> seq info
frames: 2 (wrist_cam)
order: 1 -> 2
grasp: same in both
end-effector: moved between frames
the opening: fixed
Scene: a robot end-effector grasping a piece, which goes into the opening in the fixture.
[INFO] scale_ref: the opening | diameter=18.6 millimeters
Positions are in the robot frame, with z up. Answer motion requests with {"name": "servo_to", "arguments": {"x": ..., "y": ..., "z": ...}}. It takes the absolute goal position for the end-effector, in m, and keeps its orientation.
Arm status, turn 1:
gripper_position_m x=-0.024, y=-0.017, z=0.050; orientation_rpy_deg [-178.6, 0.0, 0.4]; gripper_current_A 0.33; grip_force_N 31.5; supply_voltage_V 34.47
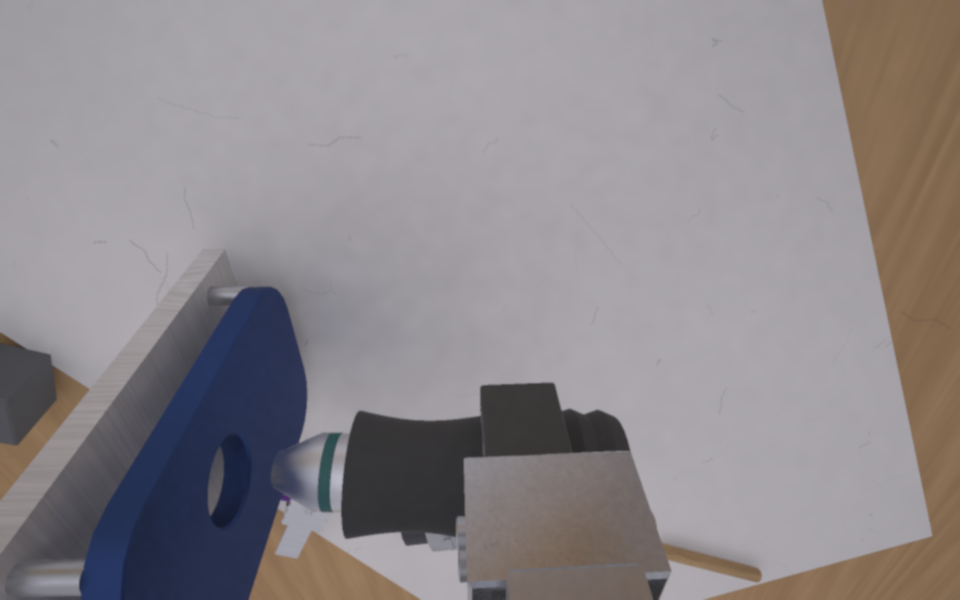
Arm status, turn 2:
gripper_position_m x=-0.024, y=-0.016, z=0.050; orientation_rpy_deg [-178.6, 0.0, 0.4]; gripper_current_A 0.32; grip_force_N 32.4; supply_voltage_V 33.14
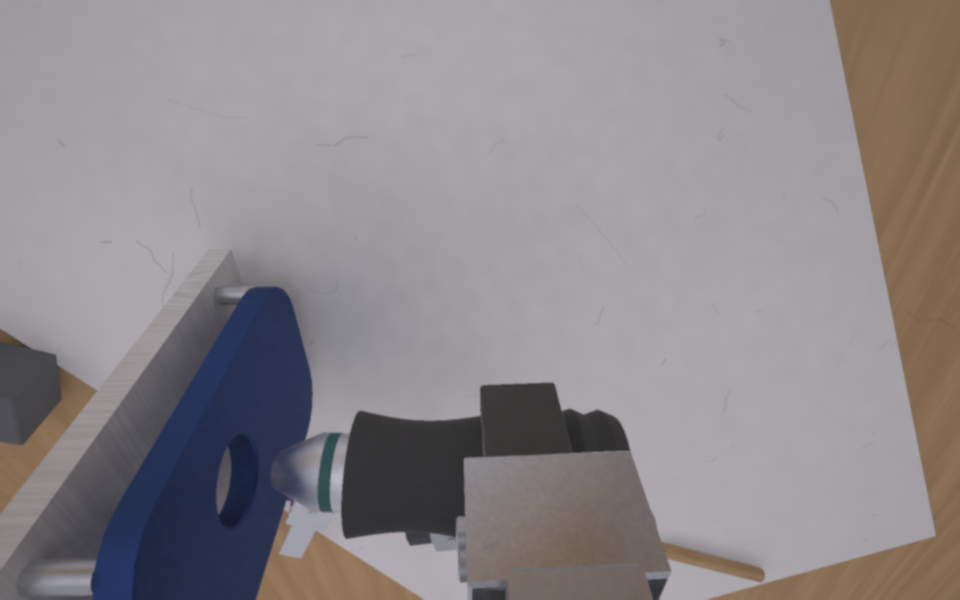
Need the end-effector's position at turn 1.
x=-0.024, y=-0.017, z=0.050
